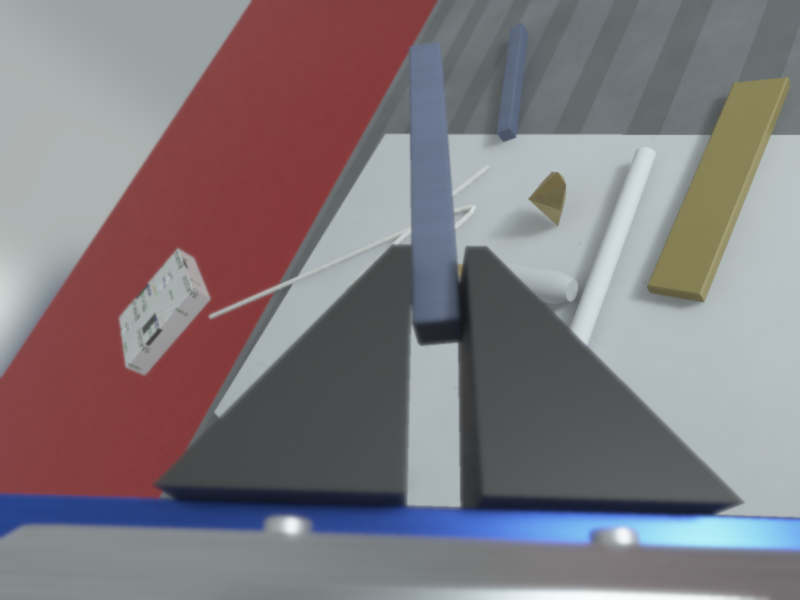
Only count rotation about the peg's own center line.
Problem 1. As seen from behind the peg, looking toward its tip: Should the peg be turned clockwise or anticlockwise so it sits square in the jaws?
Clockwise

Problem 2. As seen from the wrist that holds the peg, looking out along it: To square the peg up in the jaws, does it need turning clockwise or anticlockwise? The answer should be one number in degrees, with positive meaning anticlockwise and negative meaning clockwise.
-10

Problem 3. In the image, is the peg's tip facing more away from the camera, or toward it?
Away

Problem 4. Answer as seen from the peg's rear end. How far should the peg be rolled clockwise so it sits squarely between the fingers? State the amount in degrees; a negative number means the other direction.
10
